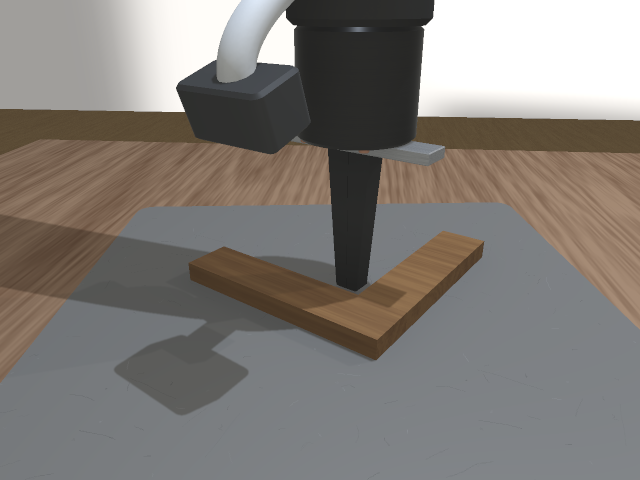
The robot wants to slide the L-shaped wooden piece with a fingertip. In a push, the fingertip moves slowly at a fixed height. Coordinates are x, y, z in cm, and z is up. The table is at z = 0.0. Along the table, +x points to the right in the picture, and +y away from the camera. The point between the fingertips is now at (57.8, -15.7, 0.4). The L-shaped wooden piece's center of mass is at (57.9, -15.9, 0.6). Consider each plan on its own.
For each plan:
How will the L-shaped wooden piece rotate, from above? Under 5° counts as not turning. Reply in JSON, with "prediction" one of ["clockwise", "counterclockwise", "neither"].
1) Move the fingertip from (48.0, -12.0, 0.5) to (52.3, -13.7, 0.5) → {"prediction": "neither"}
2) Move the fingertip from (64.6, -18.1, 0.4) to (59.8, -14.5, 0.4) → {"prediction": "counterclockwise"}
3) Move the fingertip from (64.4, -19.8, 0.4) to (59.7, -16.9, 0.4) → {"prediction": "neither"}
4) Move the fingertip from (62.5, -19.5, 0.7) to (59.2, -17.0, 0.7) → {"prediction": "neither"}
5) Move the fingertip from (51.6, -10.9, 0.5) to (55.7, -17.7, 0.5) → {"prediction": "counterclockwise"}
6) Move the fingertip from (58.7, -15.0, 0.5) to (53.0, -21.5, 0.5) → {"prediction": "neither"}
